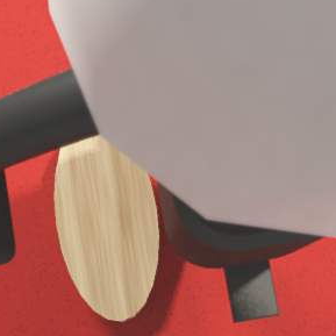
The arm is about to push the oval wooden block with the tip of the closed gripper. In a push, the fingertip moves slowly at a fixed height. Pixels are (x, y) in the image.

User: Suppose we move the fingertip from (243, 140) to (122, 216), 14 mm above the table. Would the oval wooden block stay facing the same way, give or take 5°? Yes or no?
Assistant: Yes

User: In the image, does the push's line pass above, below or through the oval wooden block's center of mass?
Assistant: Through it
